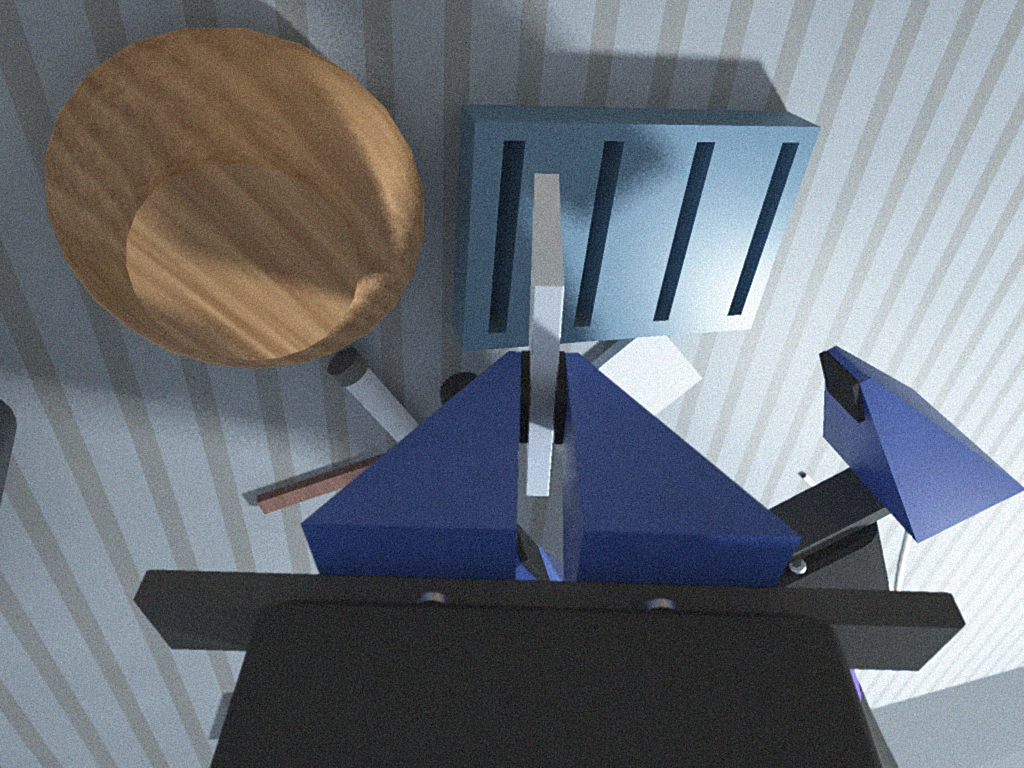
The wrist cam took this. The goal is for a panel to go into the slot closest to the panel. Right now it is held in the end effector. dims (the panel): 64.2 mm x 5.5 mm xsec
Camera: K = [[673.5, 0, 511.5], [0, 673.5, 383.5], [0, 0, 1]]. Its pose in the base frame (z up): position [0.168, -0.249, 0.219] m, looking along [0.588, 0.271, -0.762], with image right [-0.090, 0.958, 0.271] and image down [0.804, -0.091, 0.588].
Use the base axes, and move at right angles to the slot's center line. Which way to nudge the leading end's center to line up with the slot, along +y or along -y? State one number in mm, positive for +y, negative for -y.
2.2
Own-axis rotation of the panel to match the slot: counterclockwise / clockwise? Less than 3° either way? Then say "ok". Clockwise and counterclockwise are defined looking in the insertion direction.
Clockwise
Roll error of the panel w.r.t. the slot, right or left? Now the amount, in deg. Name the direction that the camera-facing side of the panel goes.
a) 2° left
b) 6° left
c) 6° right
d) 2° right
b
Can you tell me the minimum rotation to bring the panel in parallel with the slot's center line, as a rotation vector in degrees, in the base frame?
[-16, -8, 0]
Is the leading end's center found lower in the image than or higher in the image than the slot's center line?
Higher
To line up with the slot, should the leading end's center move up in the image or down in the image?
Down
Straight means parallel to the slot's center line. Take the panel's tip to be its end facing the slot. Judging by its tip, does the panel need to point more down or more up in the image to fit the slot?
down
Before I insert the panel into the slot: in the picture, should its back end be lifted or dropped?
Lifted
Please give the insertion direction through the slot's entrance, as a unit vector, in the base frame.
[0.00, 0.00, -1.00]
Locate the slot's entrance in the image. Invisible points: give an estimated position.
(505, 245)
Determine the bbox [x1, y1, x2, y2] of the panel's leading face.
[527, 173, 558, 377]
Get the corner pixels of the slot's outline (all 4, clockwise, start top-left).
(503, 140), (525, 140), (506, 332), (488, 333)
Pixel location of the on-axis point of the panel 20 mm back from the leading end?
(541, 337)
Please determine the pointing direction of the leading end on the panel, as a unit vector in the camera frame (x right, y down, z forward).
[0.03, -0.70, 0.71]
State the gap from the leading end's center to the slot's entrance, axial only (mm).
41.6
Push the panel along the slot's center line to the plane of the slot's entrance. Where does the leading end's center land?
(500, 223)
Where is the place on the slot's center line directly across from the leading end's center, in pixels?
(545, 312)
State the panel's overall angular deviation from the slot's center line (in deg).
18
